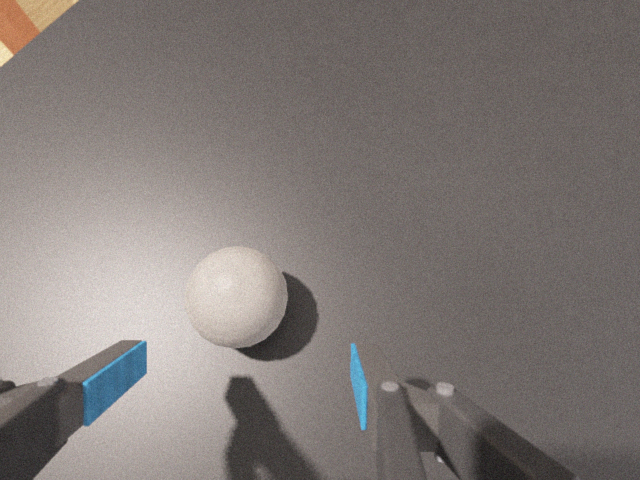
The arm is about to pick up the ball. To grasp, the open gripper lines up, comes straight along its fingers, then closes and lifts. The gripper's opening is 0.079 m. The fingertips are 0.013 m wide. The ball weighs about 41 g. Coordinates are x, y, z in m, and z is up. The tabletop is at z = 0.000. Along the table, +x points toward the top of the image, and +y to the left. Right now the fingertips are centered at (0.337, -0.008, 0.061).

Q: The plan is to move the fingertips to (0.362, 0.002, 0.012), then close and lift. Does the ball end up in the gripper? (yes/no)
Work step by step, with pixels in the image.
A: Open fingertips: (173, 315) and (322, 318)
Their height above the table: 0.012 m
Way in: clear.
The fingers overlap it by 0.034 m from their tips.
Width at the pads: 0.047 m
Once gripped, the pads press on it about 15° from head-on.
Weight: about 41 g
Center of mass: (237, 296)
The pads can hold that.
Answer: yes
